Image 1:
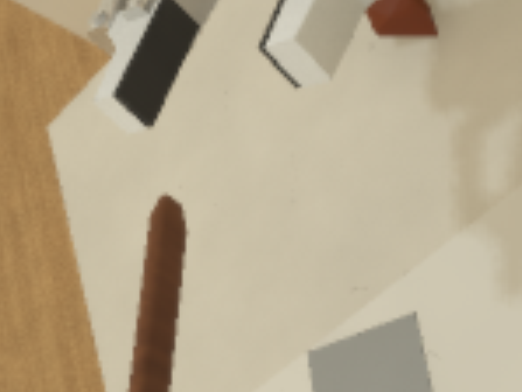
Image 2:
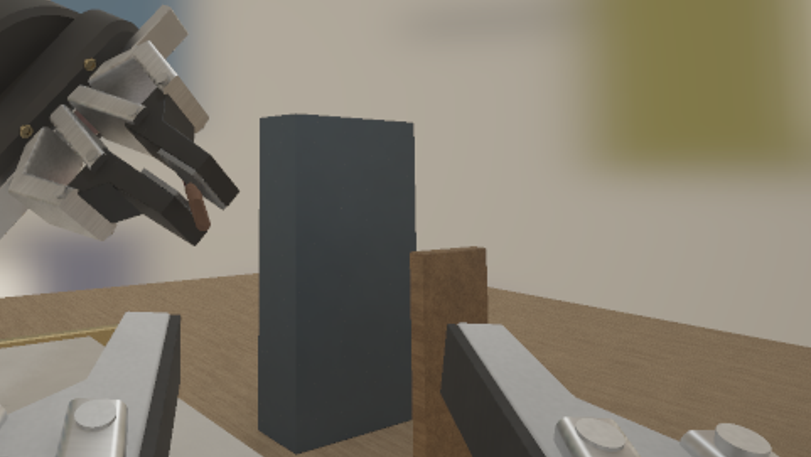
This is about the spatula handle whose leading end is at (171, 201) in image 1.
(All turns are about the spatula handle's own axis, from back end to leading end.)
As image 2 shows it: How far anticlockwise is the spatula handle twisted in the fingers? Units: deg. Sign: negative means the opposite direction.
-32

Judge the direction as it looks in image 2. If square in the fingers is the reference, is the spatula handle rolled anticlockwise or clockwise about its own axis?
Clockwise

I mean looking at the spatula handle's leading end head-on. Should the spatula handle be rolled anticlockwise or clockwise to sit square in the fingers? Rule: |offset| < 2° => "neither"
Anticlockwise
